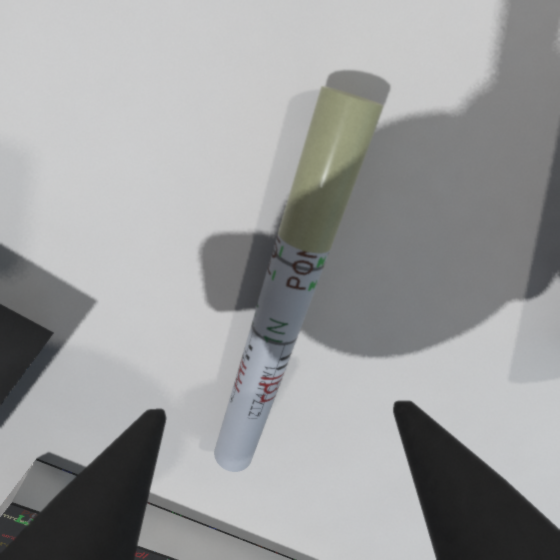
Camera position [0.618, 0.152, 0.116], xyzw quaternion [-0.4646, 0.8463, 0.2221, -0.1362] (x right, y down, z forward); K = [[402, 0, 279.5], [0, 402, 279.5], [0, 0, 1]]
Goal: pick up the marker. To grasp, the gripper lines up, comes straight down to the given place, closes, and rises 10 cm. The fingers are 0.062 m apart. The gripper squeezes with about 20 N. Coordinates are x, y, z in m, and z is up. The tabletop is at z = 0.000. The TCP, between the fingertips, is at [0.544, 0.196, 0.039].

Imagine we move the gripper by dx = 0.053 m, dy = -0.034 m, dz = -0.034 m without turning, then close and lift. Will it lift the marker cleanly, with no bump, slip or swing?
Yes
